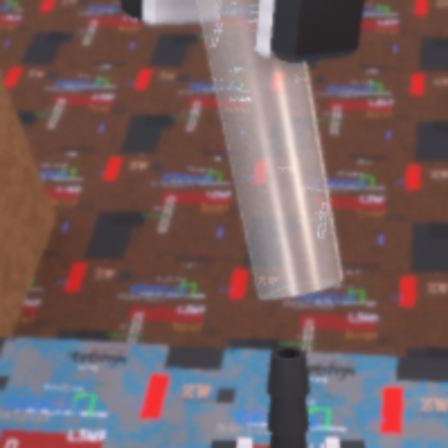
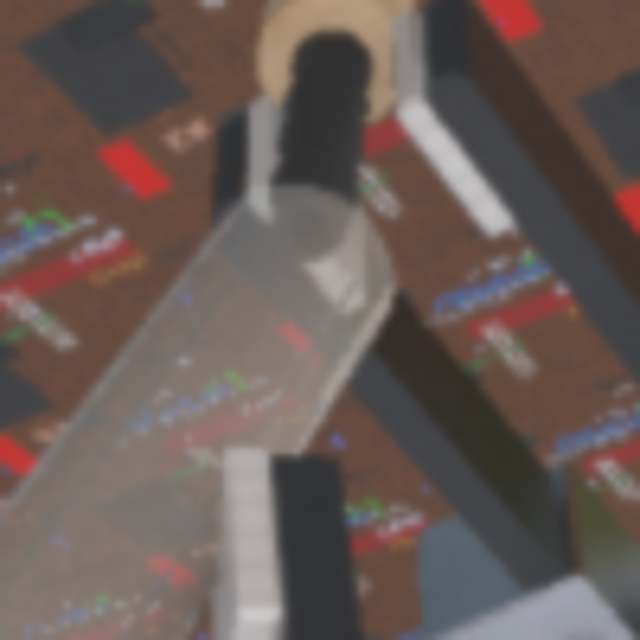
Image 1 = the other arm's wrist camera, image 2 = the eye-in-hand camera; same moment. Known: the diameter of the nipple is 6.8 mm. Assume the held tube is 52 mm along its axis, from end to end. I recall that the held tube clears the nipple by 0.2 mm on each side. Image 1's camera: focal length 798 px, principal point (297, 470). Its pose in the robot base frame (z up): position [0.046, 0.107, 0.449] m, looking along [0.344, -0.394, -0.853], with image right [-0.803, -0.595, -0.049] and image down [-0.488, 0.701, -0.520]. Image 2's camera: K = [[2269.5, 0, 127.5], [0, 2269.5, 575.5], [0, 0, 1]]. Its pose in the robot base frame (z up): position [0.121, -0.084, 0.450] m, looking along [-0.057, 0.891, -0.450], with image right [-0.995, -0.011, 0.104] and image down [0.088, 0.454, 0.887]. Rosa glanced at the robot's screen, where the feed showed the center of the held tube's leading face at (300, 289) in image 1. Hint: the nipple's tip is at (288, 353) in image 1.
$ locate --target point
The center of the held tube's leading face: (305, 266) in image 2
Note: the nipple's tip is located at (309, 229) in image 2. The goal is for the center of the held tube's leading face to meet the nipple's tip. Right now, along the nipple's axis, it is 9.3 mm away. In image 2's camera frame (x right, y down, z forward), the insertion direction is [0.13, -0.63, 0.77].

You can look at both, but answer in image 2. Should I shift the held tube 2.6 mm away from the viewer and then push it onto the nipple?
No. Tilt the held tube's rear end 14.9° to the right, pivoting on its leading end. Then make that move, and guide it straight on.

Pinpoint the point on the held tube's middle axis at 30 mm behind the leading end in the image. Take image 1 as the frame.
(257, 62)

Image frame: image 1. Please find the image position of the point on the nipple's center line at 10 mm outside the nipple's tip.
(288, 288)

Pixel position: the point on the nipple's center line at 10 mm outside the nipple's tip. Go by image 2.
(298, 304)

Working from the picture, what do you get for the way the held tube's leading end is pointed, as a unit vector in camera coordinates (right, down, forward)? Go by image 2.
[0.38, -0.57, 0.73]

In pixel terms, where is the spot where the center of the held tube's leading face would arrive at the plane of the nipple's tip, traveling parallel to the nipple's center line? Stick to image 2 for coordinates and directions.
(315, 197)

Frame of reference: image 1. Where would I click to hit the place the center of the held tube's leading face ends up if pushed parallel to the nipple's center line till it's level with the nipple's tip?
(300, 348)
